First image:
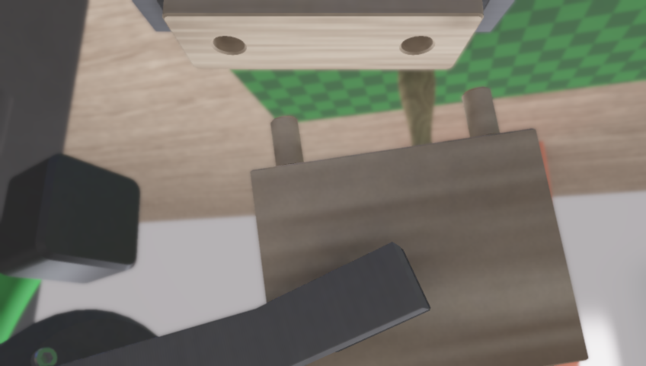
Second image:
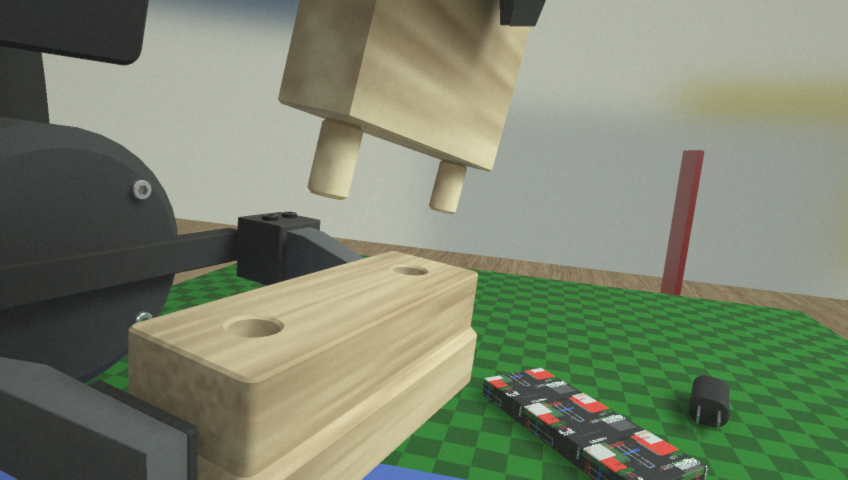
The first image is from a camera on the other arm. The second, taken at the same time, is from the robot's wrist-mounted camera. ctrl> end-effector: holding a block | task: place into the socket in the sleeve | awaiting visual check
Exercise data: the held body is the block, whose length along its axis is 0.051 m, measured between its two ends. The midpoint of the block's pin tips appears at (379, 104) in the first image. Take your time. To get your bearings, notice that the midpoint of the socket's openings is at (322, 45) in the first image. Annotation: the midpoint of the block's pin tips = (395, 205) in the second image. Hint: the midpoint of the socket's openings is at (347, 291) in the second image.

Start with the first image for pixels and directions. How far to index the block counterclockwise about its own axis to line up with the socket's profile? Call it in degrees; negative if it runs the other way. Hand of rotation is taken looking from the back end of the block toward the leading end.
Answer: -1
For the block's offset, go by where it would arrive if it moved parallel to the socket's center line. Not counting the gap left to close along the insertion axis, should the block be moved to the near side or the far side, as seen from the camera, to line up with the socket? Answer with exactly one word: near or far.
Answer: near
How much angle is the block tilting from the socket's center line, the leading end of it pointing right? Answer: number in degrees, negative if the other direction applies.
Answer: -8
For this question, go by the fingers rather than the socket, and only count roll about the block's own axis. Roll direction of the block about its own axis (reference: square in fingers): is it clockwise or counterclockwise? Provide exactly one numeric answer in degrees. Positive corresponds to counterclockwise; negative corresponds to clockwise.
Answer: -25
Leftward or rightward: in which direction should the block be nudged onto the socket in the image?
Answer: Leftward
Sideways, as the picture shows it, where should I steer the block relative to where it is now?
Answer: Further left
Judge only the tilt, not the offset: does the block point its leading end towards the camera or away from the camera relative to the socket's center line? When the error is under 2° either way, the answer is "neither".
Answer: towards
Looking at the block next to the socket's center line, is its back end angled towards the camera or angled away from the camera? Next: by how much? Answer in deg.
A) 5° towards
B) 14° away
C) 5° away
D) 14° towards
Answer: C
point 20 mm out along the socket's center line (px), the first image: (322, 138)
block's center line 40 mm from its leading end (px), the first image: (415, 310)
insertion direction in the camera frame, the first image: [0.00, -0.98, 0.22]
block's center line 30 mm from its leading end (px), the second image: (439, 27)
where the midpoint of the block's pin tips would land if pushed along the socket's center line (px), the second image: (387, 278)
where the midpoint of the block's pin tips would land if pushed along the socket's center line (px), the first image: (377, 46)
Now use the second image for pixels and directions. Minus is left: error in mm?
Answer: 6.3 mm
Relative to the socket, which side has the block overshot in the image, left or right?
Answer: Right
